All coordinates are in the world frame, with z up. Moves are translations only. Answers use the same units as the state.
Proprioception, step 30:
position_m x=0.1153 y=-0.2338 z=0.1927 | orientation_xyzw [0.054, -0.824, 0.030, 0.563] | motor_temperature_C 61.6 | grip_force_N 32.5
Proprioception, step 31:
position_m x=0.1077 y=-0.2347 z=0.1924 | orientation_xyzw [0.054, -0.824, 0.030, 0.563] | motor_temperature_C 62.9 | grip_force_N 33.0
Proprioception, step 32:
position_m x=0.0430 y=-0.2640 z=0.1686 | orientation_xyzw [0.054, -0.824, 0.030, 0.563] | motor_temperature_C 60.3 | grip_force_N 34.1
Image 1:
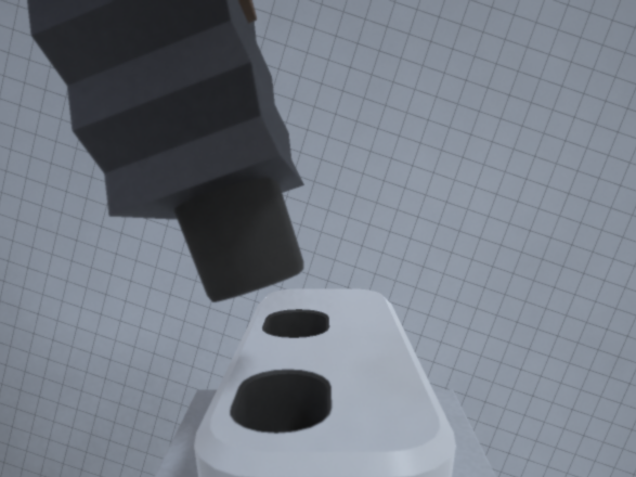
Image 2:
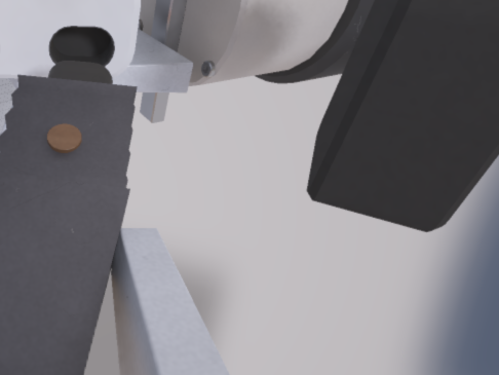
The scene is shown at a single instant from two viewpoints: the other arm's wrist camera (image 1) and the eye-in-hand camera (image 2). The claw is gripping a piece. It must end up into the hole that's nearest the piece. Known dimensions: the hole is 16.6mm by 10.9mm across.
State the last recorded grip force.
34.1 N
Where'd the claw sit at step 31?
x=0.1077 y=-0.2347 z=0.1924
